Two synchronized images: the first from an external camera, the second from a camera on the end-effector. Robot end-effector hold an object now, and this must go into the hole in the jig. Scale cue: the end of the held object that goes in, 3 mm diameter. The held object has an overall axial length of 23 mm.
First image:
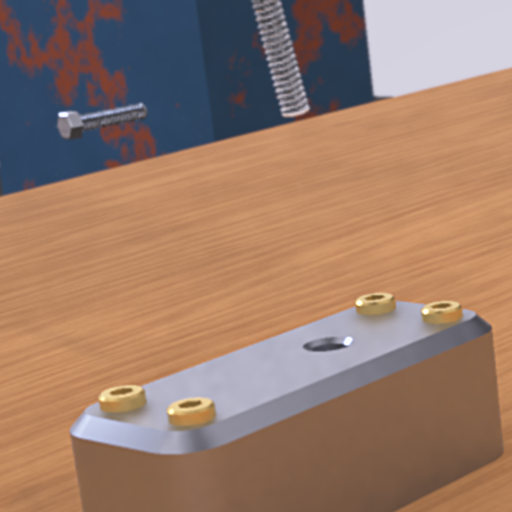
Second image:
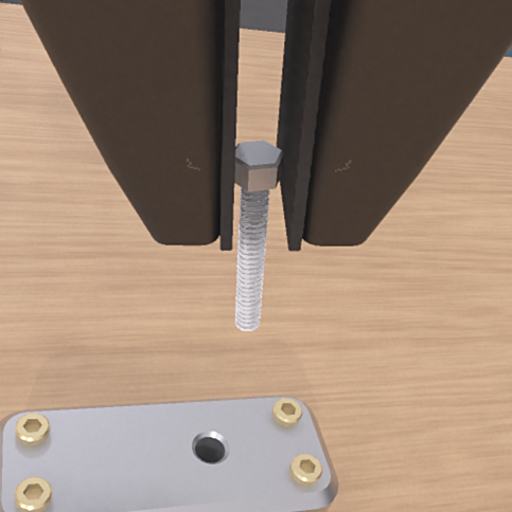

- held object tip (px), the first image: (296, 112)
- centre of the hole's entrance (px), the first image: (328, 344)
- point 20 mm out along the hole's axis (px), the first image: (306, 160)
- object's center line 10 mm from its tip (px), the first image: (270, 19)
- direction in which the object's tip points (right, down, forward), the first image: [0.19, 0.90, 0.40]
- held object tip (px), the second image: (247, 323)
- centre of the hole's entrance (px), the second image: (210, 447)
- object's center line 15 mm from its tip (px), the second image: (253, 222)
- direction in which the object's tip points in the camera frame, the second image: [-0.03, 0.72, 0.69]
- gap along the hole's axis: 25.0 mm
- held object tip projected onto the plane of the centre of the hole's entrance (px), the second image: (210, 442)
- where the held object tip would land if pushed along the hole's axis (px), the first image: (324, 342)

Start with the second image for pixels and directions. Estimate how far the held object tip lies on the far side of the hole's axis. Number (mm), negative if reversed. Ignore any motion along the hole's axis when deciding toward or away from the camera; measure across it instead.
0.8

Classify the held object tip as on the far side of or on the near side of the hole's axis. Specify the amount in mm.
far side, 0.8 mm

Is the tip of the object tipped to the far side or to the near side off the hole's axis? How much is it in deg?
far side, 3°

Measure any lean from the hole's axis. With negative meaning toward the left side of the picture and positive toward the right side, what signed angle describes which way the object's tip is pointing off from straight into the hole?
+9°

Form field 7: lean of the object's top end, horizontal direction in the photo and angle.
Left, 9°

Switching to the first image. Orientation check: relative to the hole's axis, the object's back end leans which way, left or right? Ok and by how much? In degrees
left, 8°

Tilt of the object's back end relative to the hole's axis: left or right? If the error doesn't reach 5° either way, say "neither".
left
